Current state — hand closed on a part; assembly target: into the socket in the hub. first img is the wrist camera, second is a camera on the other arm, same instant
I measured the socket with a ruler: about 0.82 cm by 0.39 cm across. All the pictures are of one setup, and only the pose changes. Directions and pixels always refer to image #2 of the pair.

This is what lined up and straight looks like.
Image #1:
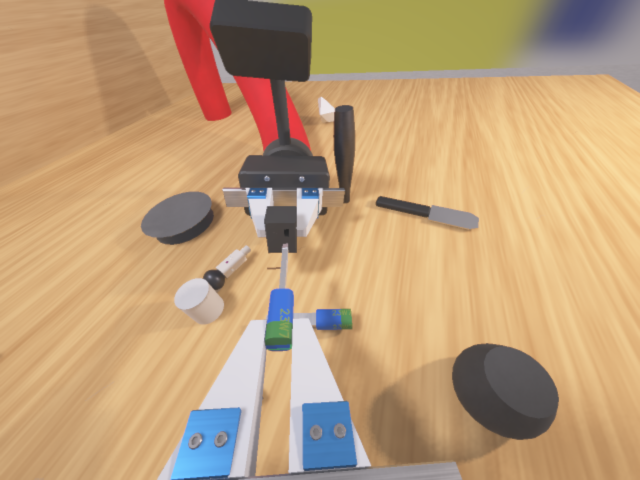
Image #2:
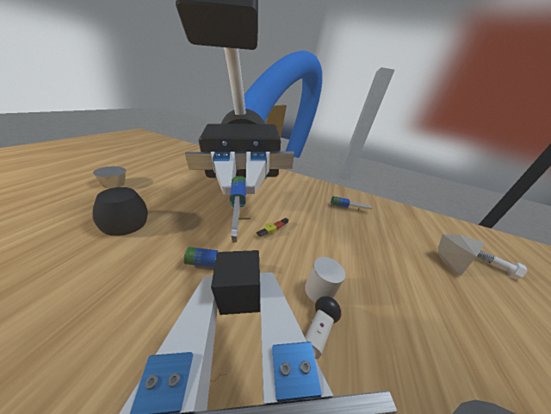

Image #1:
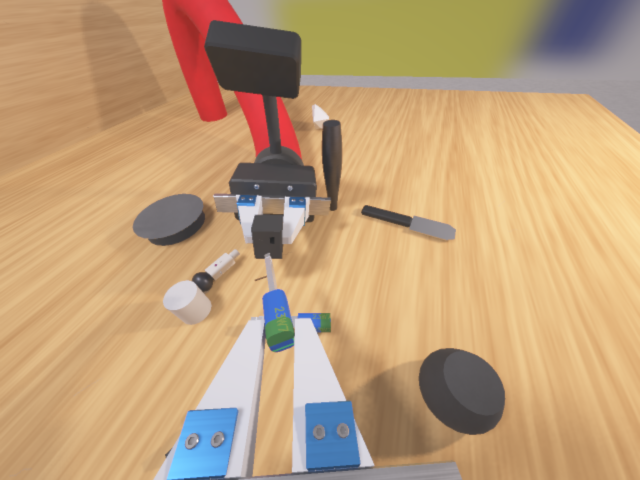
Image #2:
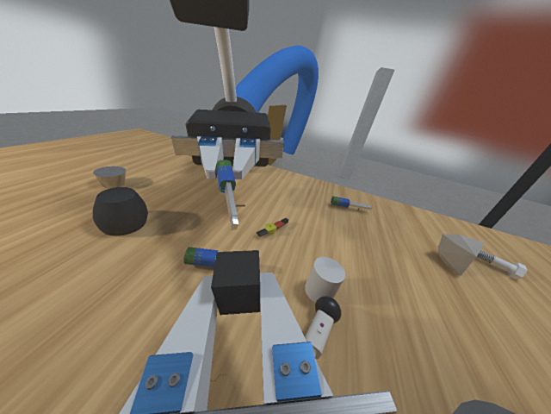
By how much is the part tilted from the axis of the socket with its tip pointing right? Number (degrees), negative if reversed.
13
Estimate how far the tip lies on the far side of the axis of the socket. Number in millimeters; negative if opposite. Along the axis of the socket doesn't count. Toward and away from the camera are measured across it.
-4.5
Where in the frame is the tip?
(235, 227)
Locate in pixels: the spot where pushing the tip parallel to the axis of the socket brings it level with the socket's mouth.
(232, 256)

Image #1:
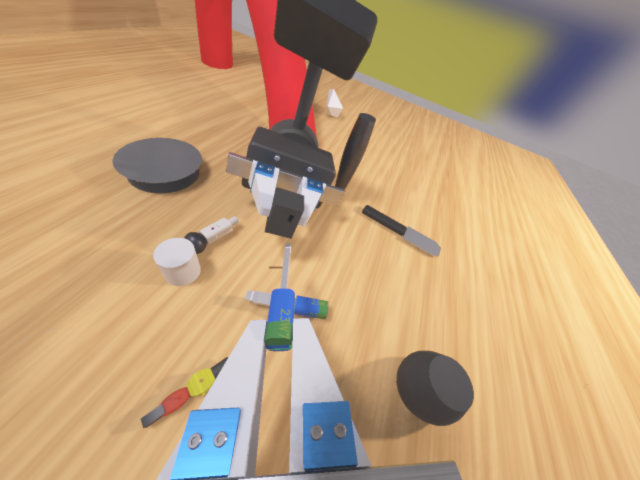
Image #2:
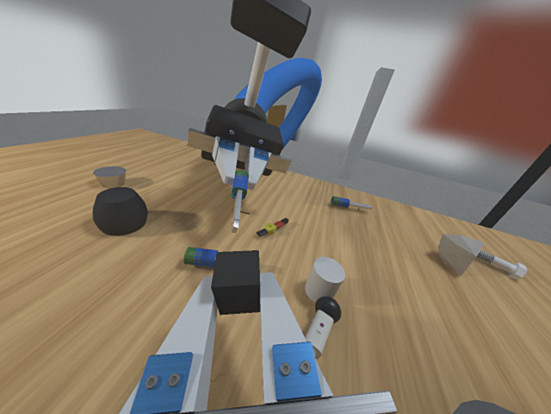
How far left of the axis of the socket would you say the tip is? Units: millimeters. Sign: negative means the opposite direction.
0.2
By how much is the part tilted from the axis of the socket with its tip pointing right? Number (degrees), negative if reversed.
-1
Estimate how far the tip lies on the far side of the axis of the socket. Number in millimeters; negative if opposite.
3.1
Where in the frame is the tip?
(234, 230)
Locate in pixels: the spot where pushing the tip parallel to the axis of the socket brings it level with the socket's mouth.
(231, 263)
